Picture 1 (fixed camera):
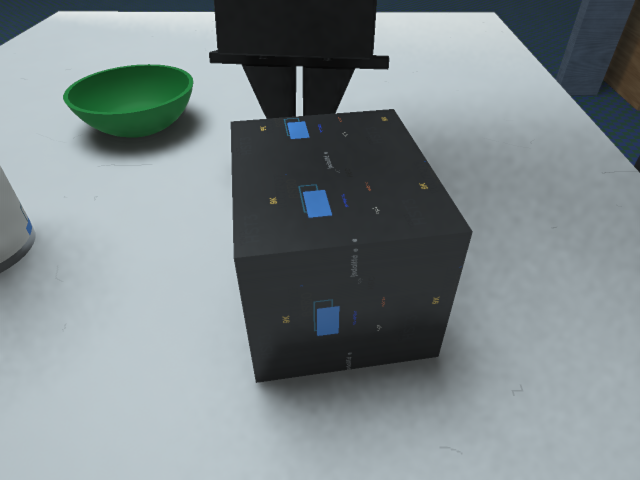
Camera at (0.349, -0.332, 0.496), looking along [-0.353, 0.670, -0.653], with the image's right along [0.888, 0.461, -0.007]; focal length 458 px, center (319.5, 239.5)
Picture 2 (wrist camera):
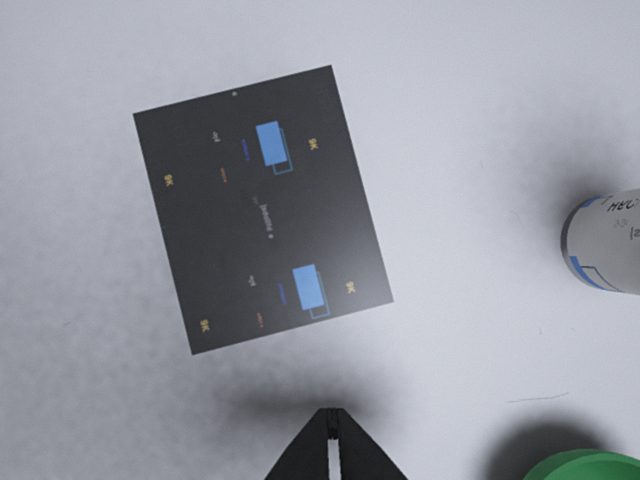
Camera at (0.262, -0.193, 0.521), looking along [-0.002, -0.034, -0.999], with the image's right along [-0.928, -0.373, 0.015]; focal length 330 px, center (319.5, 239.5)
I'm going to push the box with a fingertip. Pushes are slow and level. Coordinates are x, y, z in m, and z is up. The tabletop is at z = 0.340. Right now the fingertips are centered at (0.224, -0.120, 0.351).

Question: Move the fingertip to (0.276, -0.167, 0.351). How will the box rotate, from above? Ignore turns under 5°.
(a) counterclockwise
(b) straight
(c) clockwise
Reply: c

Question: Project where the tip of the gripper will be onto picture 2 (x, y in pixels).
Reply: (270, 288)

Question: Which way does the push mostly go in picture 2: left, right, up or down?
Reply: up

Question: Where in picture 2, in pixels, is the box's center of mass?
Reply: (274, 216)

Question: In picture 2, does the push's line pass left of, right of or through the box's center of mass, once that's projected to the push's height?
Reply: Left of it
